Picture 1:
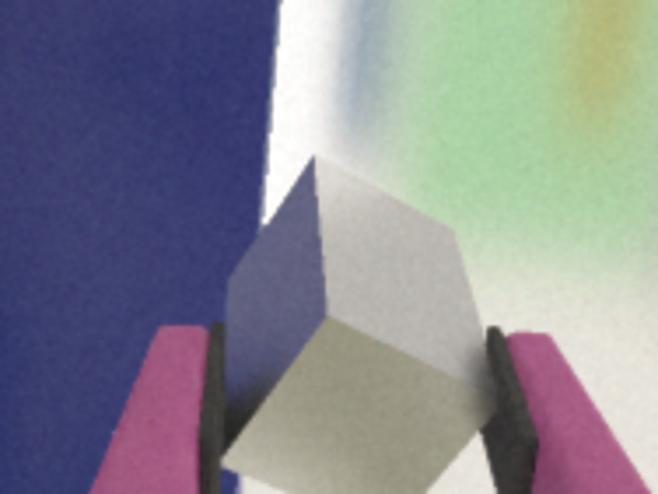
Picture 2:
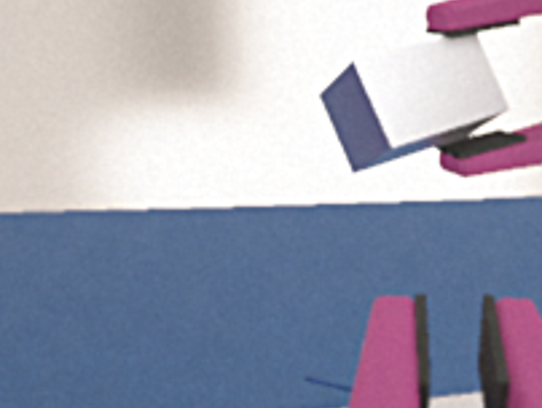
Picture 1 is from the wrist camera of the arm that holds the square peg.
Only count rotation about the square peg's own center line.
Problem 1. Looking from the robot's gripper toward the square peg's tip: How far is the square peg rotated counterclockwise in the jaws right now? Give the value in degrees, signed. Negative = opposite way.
-29

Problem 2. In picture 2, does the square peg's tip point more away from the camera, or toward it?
toward

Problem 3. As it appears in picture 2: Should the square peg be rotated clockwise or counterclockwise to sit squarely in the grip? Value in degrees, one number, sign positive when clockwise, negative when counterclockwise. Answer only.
29

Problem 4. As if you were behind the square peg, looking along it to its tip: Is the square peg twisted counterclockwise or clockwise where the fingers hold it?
clockwise
